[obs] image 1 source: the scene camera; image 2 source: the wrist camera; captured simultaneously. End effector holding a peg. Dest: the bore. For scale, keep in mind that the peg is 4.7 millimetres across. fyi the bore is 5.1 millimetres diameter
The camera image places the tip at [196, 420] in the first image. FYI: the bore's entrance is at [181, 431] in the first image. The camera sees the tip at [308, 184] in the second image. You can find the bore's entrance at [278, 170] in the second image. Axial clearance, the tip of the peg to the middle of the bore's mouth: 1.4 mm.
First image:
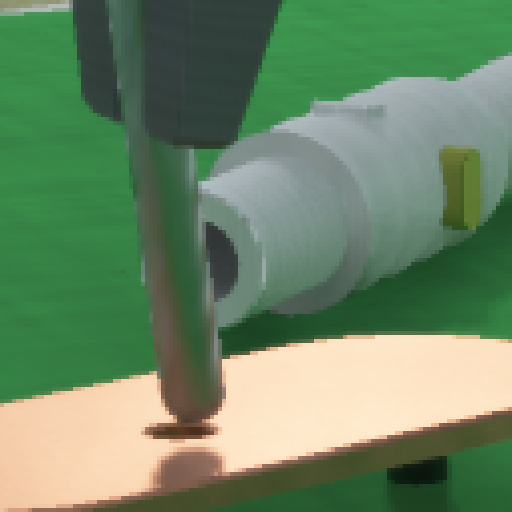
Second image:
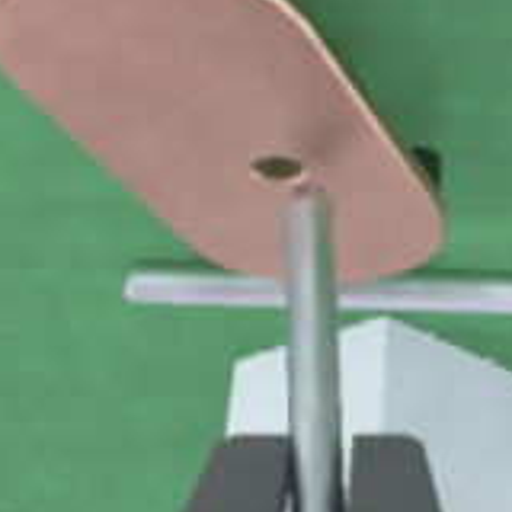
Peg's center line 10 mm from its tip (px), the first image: [179, 291]
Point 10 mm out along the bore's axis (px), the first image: [174, 296]
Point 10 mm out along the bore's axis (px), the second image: [266, 274]
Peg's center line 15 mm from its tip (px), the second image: [313, 353]
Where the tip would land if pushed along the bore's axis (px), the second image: [310, 170]
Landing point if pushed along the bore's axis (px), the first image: [197, 440]

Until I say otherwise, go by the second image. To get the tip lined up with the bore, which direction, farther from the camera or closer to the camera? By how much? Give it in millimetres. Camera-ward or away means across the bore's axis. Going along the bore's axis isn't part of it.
0 mm

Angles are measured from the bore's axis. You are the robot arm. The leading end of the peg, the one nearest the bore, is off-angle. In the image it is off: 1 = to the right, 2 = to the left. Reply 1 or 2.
2

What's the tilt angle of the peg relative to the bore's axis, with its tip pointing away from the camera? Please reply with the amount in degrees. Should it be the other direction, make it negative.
-6.4

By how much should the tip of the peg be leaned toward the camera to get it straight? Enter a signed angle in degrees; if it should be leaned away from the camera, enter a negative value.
-6.4°

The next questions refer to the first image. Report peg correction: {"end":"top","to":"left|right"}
{"end":"top","to":"right"}

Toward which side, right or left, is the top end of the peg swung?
left

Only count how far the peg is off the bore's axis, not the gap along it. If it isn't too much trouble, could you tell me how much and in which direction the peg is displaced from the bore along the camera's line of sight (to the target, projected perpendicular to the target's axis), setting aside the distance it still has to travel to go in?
3 mm toward the camera

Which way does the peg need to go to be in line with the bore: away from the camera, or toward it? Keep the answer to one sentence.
It needs to go away from the camera.
